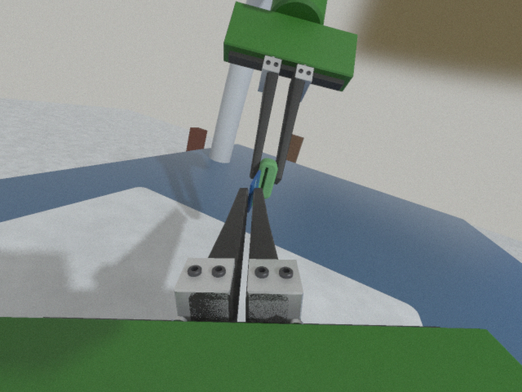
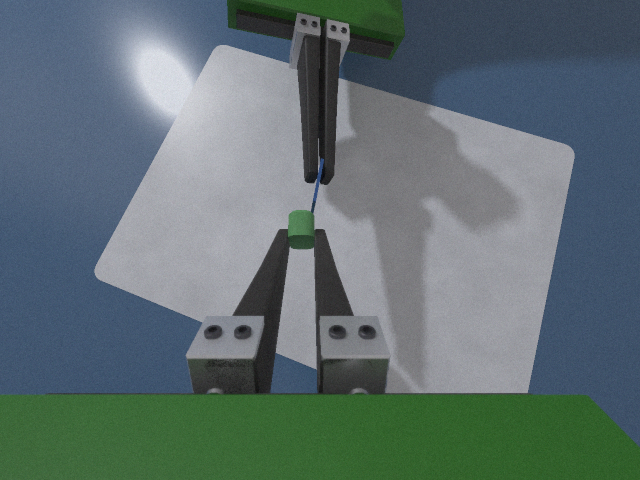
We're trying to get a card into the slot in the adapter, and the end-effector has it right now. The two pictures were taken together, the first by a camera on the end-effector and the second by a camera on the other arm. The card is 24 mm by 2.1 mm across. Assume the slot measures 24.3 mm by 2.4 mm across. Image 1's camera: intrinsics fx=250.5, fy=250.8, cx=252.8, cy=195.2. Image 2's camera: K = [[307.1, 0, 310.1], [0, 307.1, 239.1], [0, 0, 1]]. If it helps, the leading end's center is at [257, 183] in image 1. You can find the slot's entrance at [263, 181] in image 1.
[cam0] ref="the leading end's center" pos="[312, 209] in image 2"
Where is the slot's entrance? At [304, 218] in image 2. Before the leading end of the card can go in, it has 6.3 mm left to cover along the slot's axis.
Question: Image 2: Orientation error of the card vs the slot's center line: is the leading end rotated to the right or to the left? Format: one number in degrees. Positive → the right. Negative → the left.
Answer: -10
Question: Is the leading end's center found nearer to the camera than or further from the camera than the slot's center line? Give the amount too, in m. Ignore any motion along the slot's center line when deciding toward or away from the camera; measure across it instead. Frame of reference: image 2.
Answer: 0.0010 m further
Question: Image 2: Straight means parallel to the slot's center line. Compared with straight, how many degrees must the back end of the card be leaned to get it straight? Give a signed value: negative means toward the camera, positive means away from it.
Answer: -7°
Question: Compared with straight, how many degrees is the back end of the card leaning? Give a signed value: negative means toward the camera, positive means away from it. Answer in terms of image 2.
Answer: +7°
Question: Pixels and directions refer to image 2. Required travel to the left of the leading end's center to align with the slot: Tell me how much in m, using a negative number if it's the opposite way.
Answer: 0.0050
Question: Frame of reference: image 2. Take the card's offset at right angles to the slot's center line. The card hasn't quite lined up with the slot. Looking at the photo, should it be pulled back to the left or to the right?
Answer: It should be pulled back to the left.
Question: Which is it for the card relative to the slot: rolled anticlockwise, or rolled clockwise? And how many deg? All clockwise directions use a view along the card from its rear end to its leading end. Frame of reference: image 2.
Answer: 4° anticlockwise
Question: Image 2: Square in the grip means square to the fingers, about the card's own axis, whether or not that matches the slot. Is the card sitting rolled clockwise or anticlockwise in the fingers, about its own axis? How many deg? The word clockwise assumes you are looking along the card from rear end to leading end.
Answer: 8° clockwise
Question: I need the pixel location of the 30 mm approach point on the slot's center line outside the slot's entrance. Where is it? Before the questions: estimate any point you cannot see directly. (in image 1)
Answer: [264, 193]
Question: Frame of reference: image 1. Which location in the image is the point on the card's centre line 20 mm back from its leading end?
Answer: [252, 192]
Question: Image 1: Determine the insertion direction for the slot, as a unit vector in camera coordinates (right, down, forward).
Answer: [0.02, -0.37, 0.93]
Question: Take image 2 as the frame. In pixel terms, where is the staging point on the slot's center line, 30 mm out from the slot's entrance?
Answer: [305, 176]
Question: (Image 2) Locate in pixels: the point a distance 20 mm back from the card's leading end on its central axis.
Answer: [317, 183]
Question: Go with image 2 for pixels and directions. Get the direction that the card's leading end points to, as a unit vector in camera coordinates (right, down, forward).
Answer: [-0.17, 0.91, -0.37]
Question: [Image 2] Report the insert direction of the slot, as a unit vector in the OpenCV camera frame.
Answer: [0.00, 0.96, -0.27]
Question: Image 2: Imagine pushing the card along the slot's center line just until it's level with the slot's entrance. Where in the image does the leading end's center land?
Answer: [312, 219]
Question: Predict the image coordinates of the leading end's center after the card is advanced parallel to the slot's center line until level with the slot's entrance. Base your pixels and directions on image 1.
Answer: [257, 180]
